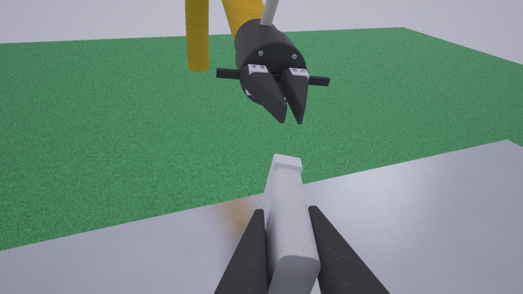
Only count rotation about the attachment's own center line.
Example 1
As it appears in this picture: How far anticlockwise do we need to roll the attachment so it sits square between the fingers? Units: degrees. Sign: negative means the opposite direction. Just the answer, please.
15.8

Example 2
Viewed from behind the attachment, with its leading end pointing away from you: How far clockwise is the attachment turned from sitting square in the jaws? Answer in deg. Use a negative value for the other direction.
15.8

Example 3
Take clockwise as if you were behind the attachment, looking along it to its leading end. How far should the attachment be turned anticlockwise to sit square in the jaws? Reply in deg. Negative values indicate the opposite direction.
15.8

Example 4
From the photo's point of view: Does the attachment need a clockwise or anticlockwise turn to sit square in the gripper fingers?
Anticlockwise
